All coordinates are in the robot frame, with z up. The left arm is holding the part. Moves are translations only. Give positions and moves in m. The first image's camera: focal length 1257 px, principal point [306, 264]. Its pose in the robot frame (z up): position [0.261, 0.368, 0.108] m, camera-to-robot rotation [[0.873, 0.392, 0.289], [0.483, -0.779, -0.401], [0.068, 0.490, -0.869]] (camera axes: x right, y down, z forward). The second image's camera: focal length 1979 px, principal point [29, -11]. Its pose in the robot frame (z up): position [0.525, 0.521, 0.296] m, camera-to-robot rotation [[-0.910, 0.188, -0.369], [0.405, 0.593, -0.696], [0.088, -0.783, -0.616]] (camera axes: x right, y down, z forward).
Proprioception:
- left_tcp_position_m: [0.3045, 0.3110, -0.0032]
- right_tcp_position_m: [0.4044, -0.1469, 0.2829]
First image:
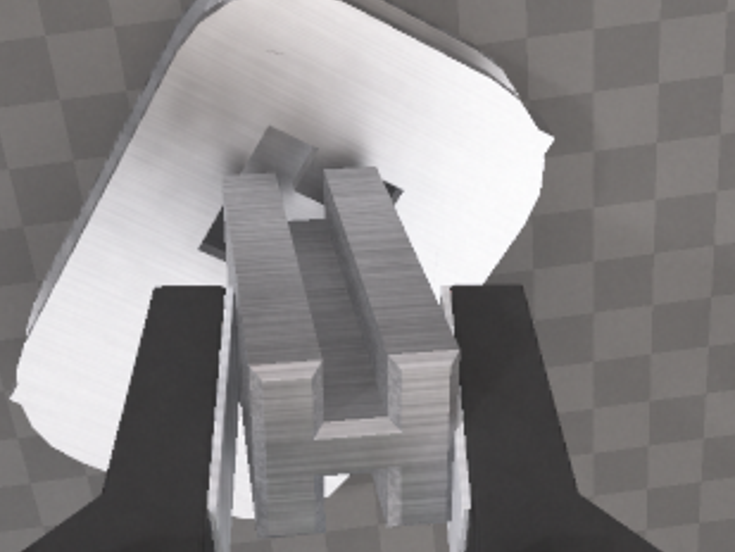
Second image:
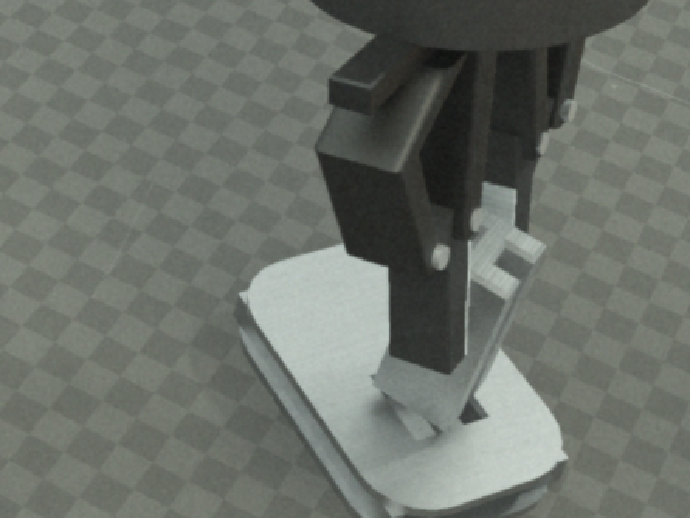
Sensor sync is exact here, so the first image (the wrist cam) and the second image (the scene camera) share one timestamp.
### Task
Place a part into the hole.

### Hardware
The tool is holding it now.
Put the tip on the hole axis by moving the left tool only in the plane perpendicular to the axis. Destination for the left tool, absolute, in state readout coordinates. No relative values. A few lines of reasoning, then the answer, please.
Now at [0.3045, 0.3110, -0.0032]
Move by [-0.0004, 0.0010, 0.0000]
x: 0.3045 - 0.0004 = 0.3041
y: 0.3110 + 0.0010 = 0.3120
z: -0.0032 + 0.0000 = -0.0032
Answer: [0.3041, 0.3120, -0.0032]
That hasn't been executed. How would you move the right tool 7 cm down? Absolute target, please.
[0.4044, -0.1469, 0.2129]
